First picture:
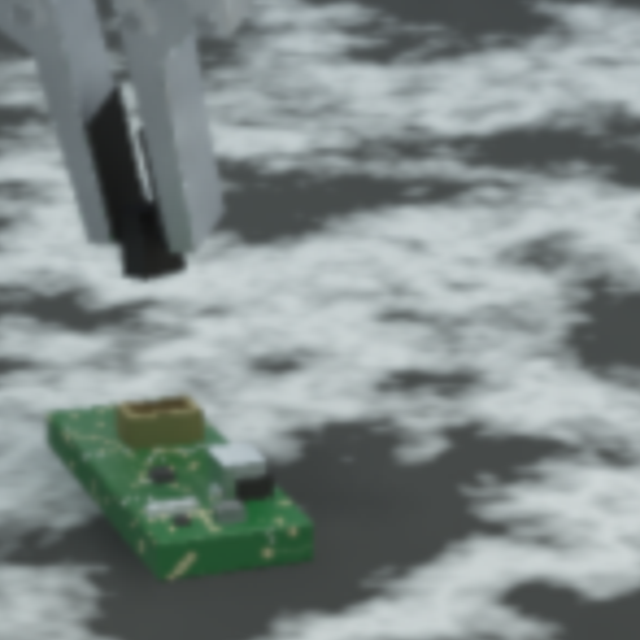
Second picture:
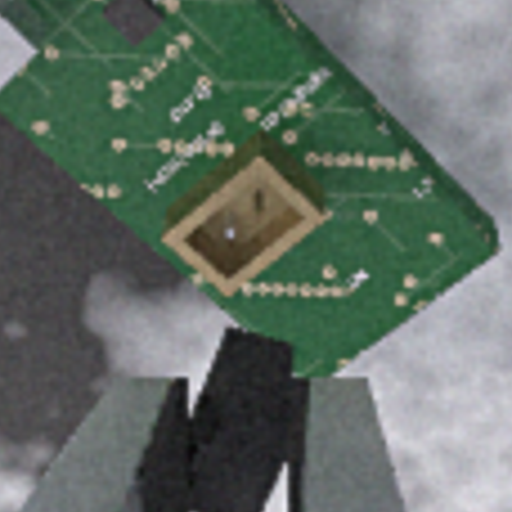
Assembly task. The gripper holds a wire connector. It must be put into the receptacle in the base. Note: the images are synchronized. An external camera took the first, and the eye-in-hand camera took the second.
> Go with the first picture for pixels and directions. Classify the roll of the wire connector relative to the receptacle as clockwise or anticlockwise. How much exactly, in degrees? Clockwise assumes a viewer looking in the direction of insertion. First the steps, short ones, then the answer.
Across its leading end, its midline runs from (133, 280) to (174, 270)
Matched to the receptacle, that would run from (126, 278) to (181, 272)
So it's rolled about 27° anticlockwise
Answer: 27 degrees anticlockwise
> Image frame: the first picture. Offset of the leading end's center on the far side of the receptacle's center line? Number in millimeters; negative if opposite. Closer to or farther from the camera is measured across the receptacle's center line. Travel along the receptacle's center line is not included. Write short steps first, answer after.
The first picture: leading end at (154, 275), receptacle at (159, 405)
The second picture: leading end at (241, 377), receptacle at (243, 228)
Let g be the gap along the axis, d the offset away from the first picture's camera, and s the offset to the right in the first picture
s ≈ -0.2 mm
In the first picture it looks 25.6 mm out along the axis: 0.95 g + 0.31 d = 25.6
In the second picture it looks 14.3 mm out along the axis: 0.5 g + 0.73 d + 0.46 s = 14.3
Solving: g = 26.4 mm, d = 1.6 mm
Answer: 1.6
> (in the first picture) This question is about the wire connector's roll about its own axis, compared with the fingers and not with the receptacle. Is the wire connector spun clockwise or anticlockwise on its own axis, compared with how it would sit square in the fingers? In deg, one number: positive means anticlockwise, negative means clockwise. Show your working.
Across its leading end, its midline runs from (133, 280) to (174, 270)
Square in the fingers, that would run from (141, 281) to (166, 269)
So it's rolled about 21° clockwise
Answer: -21
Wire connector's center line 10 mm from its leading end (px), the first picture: (151, 225)
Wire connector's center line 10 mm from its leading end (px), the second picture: (240, 442)
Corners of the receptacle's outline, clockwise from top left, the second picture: (181, 239), (259, 174), (305, 218), (227, 280)
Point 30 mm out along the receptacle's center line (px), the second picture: (230, 386)
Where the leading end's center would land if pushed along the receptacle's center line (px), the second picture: (251, 240)
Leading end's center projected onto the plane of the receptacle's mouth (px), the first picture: (158, 403)
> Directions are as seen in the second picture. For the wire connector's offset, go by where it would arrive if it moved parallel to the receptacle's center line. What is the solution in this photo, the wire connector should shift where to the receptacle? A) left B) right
A
